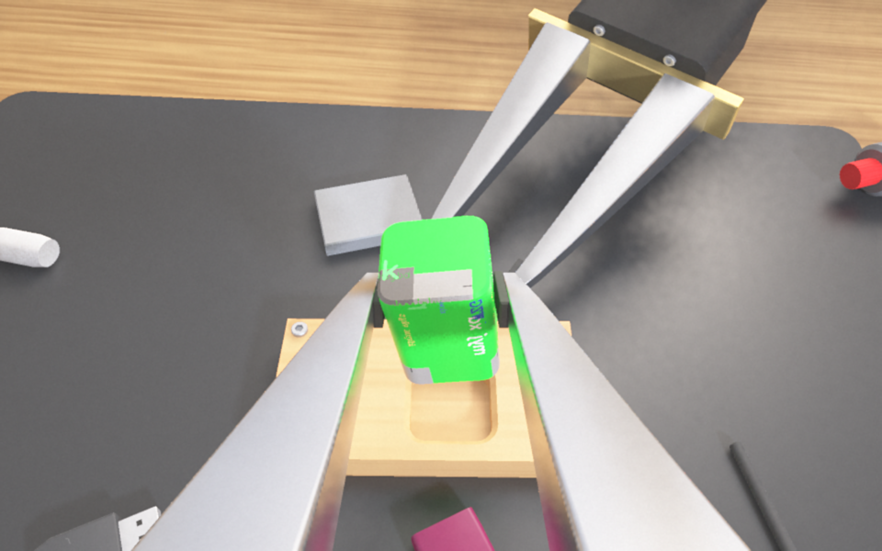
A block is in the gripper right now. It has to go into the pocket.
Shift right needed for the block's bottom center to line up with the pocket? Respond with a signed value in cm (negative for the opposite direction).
+0.02
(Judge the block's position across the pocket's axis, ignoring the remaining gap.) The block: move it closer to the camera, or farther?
Farther
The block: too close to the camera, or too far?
Too close
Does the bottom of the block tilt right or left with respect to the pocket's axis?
right
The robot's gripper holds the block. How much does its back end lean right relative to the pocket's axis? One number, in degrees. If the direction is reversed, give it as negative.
-7
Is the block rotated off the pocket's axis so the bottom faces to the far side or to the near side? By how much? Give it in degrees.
0°
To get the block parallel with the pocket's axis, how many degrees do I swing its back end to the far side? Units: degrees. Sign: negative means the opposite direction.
0
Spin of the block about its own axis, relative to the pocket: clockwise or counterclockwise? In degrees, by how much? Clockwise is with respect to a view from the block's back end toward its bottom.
counterclockwise, 1°
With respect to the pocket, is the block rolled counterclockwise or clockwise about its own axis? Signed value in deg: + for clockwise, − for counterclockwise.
-1
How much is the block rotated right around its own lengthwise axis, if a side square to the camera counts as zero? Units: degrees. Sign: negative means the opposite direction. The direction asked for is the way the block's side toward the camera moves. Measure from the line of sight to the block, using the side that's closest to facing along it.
-10
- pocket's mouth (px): [450, 400]
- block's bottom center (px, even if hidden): [451, 342]
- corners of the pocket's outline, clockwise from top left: [411, 365], [489, 366], [493, 438], [408, 438]
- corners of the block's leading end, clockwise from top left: [409, 310], [493, 304], [497, 378], [407, 384]
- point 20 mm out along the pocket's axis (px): [451, 370]
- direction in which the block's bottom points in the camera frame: [0.13, 0.63, 0.77]
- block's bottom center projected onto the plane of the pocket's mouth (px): [450, 412]
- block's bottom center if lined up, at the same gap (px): [452, 329]
